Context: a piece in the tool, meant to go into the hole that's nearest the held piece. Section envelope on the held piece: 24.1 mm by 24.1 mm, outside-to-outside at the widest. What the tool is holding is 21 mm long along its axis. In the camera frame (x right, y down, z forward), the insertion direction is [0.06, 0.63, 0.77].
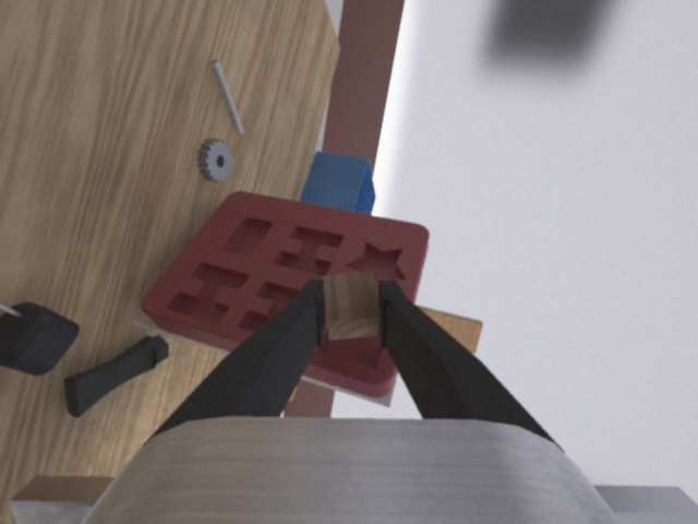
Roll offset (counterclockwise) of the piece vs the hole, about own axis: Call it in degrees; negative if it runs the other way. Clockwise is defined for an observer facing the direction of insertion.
+25.1
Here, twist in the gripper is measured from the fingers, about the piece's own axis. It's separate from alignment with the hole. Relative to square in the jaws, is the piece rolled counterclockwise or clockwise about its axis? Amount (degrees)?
counterclockwise, 7.3°
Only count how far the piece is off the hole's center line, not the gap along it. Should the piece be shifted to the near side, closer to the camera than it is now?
Yes
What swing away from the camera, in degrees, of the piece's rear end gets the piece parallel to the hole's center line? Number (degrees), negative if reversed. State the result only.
+2.9
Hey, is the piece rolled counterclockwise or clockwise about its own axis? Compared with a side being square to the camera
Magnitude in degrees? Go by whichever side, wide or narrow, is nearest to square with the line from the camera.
counterclockwise, 6.5°
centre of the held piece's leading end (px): [350, 315]
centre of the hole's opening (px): [353, 331]
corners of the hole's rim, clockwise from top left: [336, 301], [388, 314], [373, 365], [317, 348]
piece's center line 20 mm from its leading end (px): [350, 295]
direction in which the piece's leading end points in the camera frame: [0.02, 0.59, 0.80]
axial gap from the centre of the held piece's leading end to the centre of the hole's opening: 12.3 mm
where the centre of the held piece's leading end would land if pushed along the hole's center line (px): [351, 327]
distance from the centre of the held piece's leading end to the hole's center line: 2.5 mm
